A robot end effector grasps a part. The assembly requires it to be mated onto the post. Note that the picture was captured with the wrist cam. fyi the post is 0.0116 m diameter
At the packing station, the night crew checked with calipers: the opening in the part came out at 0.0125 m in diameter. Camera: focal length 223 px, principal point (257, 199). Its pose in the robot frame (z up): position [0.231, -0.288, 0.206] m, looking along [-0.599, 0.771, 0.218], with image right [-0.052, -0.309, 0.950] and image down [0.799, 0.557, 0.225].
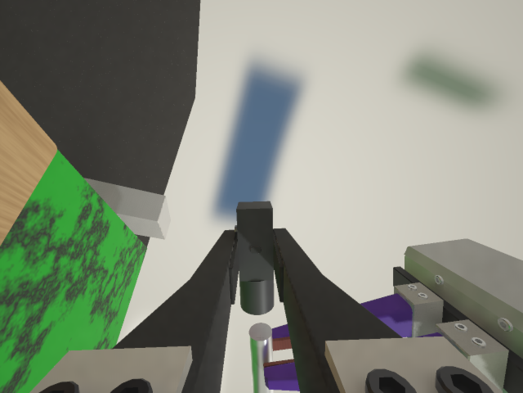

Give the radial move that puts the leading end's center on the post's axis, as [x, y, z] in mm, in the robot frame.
[-3.3, 2.4, 1.3]

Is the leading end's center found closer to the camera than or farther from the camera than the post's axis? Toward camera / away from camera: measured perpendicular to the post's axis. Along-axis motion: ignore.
closer

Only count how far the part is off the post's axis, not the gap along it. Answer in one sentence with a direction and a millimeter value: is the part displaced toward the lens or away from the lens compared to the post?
It is displaced 4.2 mm toward the lens.

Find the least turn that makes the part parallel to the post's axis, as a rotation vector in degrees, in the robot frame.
[1, -1, 1]

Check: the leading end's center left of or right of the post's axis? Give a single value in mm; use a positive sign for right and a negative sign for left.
-0.8

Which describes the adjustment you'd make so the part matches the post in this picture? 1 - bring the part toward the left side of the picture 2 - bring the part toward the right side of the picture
2

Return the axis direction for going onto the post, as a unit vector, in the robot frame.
[0.65, 0.70, 0.31]

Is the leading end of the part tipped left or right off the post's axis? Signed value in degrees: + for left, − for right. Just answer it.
+1.2

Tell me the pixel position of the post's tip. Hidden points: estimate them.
(260, 331)

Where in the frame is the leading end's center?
(257, 303)

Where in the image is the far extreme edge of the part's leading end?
(256, 293)

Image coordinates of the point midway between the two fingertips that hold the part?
(255, 240)

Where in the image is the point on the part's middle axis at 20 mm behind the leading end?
(256, 263)

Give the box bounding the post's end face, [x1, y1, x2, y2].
[248, 322, 272, 341]

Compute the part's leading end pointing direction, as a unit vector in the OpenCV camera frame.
[0.03, 0.98, 0.19]

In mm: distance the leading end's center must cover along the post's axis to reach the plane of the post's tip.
19.1 mm

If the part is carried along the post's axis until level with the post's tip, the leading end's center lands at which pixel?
(259, 338)
